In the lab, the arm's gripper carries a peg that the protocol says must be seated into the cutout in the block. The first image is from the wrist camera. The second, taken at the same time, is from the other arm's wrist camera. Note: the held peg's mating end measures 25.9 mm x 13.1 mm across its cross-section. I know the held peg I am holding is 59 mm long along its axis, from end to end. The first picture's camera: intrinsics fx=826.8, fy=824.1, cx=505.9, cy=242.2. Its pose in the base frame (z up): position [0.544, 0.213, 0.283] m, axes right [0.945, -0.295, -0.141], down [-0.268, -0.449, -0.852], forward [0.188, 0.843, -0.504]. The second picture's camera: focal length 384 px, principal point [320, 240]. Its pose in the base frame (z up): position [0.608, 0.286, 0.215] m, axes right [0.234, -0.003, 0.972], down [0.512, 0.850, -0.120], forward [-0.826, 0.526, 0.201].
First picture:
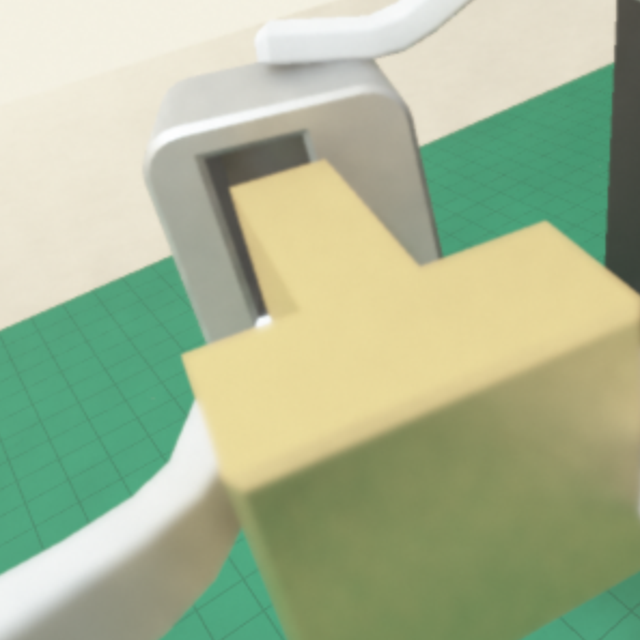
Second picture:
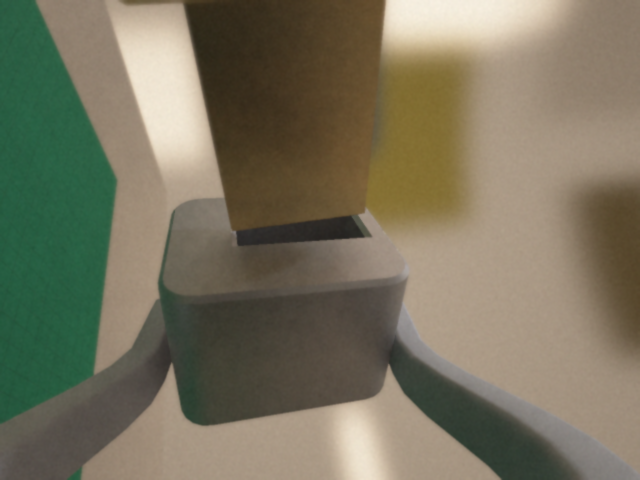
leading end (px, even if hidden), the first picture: [297, 250]
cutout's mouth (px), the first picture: [280, 232]
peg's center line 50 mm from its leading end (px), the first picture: [444, 476]
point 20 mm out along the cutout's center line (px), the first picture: [288, 293]
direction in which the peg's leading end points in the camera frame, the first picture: [-0.48, -0.43, 0.76]
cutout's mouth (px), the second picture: [298, 222]
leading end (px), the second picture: [295, 206]
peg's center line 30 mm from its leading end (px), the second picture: [285, 50]
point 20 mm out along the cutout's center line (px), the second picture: [302, 130]
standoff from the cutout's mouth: 5 mm
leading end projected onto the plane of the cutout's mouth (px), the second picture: [294, 227]
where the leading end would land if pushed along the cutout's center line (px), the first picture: [295, 236]
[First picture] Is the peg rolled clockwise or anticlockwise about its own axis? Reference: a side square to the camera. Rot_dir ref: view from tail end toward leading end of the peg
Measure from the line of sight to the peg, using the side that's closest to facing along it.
clockwise
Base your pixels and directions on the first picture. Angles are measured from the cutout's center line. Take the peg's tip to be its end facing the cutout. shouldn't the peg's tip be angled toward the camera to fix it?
no
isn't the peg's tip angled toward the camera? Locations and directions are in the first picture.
yes
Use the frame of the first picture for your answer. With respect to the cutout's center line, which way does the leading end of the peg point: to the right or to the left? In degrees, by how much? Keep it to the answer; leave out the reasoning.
left, 12°
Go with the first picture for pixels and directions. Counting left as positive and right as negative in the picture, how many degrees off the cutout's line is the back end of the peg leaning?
-12°
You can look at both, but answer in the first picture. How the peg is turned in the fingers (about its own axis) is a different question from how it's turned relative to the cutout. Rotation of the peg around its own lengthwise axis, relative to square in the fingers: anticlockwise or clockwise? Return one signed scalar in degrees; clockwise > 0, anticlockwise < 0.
-8
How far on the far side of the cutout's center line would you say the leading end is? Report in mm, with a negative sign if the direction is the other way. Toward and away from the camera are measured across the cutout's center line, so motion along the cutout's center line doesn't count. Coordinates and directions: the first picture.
+1
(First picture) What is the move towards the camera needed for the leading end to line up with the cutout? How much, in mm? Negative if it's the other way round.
+1
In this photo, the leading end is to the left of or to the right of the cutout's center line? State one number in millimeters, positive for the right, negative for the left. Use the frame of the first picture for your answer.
+2
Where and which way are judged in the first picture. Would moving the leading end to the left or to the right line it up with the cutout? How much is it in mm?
left, 2 mm
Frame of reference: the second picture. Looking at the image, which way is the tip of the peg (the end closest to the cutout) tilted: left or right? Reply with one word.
right
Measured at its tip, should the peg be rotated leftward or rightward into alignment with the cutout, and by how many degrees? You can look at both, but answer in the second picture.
Leftward, 4°
